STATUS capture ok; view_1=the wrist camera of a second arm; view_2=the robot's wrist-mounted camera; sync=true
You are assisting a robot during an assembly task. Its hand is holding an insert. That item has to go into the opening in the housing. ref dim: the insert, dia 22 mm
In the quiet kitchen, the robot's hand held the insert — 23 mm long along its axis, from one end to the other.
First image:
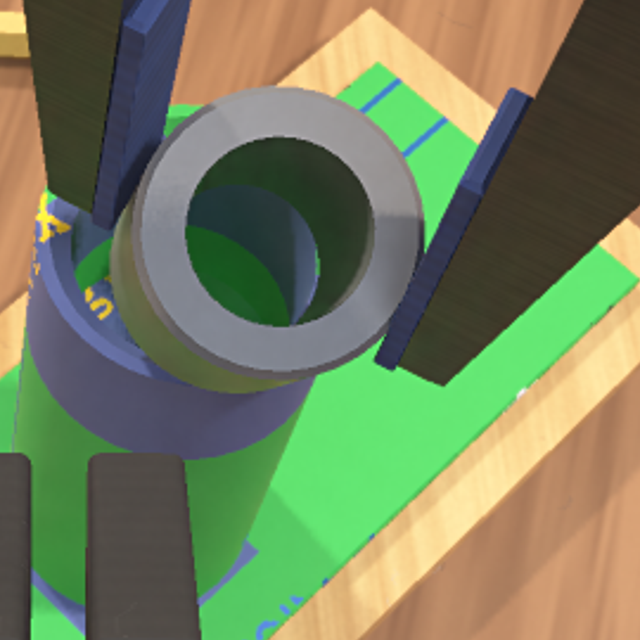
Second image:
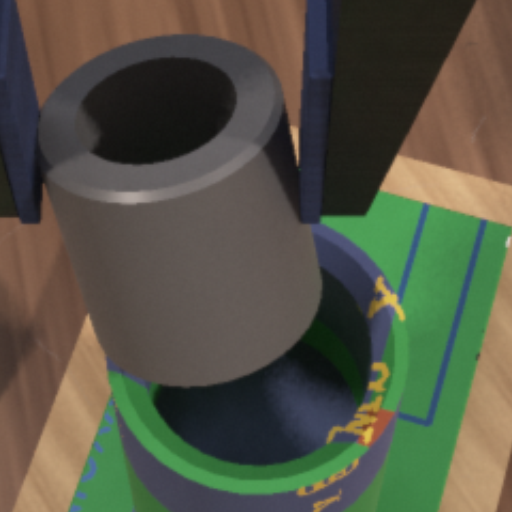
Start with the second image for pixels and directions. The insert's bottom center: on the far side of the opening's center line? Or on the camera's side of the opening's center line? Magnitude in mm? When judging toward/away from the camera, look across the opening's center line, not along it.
Far side, 3.3 mm

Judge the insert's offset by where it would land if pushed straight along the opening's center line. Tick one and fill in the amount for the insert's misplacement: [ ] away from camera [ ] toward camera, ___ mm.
Away from camera, 3.3 mm

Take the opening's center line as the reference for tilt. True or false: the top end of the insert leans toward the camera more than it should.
False

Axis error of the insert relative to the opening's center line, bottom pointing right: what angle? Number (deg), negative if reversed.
9

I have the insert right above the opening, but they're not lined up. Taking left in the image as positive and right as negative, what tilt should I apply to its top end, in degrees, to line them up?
-9°
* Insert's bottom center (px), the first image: (237, 266)
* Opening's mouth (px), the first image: (197, 240)
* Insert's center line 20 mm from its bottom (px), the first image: (273, 237)
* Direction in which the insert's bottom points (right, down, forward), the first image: [-0.02, 0.01, 1.00]
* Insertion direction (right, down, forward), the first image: [-0.05, 0.41, 0.91]
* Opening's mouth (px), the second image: (257, 346)
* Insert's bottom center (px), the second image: (206, 297)
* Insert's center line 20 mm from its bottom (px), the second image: (163, 138)
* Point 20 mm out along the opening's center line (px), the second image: (258, 260)
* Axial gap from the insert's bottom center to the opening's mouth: 4.5 mm
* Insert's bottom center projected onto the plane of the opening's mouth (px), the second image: (207, 315)
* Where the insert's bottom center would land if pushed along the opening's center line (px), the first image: (229, 291)
